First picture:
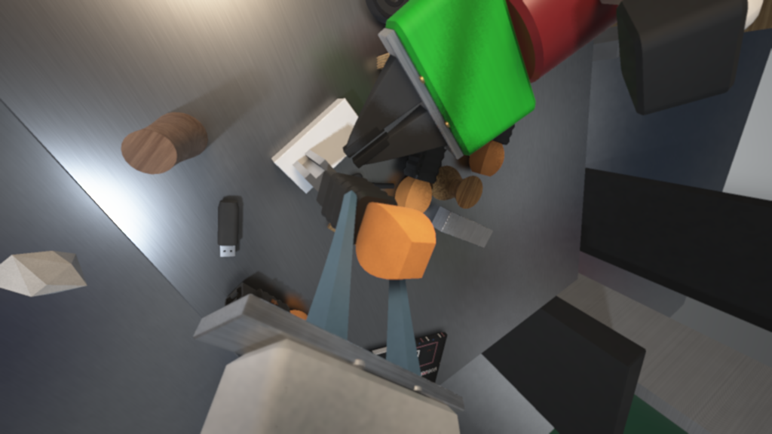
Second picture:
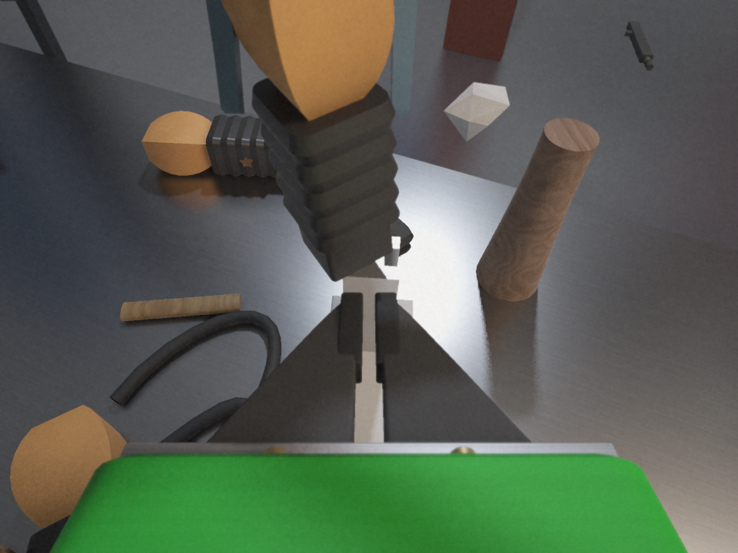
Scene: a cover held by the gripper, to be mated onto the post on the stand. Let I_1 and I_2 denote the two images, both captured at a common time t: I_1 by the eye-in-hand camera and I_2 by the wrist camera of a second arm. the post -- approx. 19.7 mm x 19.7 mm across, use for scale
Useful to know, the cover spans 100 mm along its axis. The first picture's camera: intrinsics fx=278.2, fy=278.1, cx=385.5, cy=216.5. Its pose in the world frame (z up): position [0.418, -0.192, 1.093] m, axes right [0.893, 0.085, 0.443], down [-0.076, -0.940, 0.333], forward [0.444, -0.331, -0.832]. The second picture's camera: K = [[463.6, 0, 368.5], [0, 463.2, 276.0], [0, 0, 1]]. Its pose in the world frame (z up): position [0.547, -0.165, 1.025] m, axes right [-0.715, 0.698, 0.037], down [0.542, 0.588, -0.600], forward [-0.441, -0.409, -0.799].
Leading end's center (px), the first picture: (335, 188)
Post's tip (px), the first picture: (324, 178)
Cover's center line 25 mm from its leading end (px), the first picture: (349, 201)
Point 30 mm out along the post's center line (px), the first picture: (336, 189)
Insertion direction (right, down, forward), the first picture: [-0.44, -0.33, 0.83]
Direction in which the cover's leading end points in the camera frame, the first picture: [-0.51, -0.41, 0.76]
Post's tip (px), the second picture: (372, 256)
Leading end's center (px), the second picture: (347, 245)
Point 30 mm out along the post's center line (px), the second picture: (376, 193)
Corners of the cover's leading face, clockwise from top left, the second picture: (301, 239), (359, 210), (395, 251), (333, 284)
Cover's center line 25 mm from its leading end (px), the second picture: (337, 191)
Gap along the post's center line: 6 mm
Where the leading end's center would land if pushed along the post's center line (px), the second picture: (347, 255)
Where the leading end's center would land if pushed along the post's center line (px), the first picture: (332, 186)
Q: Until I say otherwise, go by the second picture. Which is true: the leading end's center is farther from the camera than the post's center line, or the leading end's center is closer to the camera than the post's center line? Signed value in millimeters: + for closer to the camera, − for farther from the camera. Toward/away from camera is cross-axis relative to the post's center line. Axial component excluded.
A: 0
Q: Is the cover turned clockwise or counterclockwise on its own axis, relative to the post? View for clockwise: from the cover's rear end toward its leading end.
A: Counterclockwise
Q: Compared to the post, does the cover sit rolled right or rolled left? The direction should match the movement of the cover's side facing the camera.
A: Right
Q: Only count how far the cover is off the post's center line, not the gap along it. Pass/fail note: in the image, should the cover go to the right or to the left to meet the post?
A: To the right
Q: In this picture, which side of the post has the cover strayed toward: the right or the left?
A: It has strayed toward the left.
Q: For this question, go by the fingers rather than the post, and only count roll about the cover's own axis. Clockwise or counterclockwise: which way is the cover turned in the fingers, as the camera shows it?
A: counterclockwise
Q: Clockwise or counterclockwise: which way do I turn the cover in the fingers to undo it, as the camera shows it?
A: clockwise
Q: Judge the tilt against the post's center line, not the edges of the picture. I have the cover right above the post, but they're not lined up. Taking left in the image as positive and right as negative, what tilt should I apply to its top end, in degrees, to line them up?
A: -7°
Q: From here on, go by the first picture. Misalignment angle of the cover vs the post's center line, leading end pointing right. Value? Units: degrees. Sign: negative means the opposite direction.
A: -4
